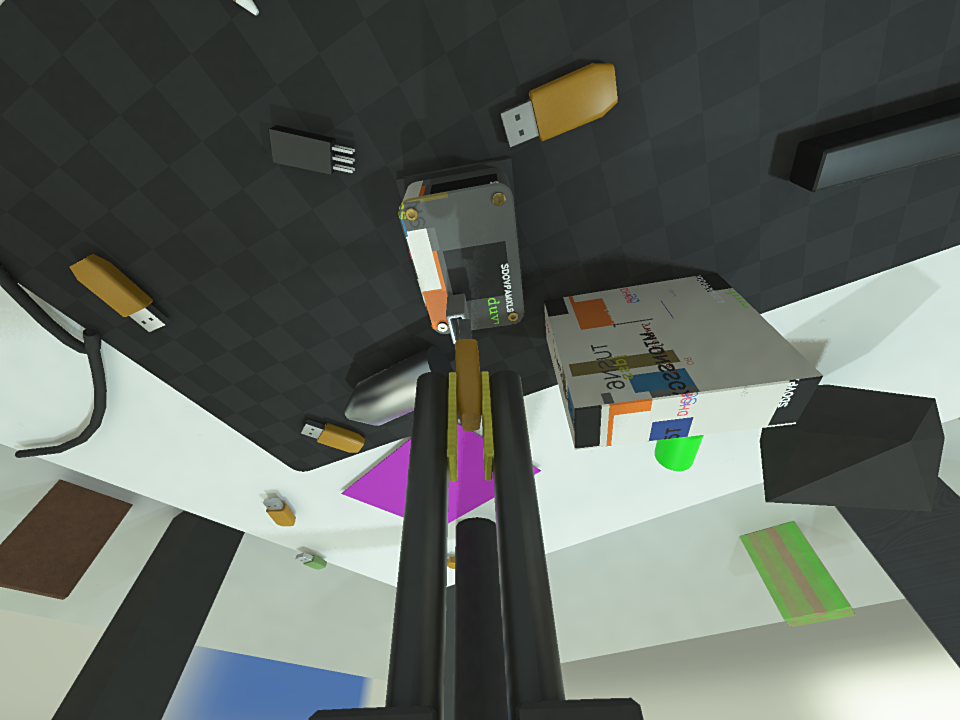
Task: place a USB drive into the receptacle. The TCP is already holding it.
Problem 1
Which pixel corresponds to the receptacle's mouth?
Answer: (458, 329)
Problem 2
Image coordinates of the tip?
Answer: (464, 329)
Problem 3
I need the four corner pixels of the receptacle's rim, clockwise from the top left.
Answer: (449, 318), (461, 316), (466, 340), (455, 341)
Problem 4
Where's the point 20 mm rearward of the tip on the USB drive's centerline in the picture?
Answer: (467, 369)
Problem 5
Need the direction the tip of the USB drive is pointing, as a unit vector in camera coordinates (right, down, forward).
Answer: [-0.07, -0.79, 0.61]
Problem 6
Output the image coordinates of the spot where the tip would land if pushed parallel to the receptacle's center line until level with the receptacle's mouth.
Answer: (464, 313)
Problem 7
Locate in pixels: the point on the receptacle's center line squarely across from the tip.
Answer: (458, 345)
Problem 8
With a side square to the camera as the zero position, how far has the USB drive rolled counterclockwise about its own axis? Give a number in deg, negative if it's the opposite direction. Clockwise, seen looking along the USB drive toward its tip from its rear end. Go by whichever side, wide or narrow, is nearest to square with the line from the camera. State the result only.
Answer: -2
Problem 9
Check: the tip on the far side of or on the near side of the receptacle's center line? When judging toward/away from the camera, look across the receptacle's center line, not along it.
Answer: Near side
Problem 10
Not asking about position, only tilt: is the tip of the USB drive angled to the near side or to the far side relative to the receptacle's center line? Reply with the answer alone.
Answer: Near side
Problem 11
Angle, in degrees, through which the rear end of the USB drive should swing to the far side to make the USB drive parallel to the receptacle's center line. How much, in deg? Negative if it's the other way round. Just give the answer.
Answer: -11
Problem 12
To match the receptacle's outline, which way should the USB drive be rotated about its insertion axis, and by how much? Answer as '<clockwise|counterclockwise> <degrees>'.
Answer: counterclockwise 9
